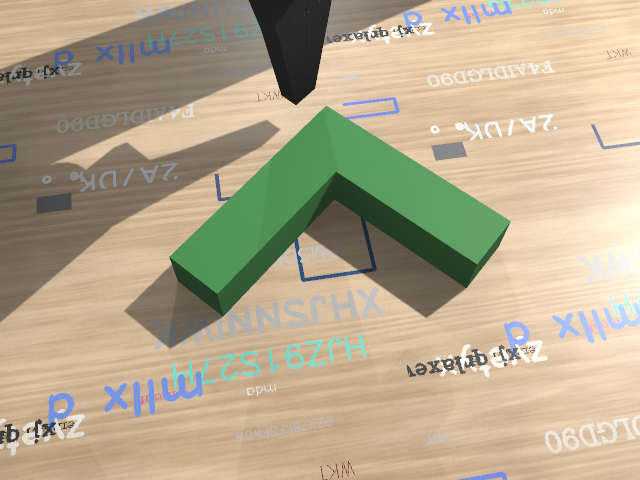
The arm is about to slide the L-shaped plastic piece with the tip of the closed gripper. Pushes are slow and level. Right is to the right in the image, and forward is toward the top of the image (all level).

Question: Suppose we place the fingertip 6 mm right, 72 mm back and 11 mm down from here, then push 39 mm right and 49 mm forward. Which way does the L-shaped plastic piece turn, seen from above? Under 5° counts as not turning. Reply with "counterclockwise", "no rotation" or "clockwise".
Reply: no rotation

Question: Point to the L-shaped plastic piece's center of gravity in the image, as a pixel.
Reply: (335, 207)
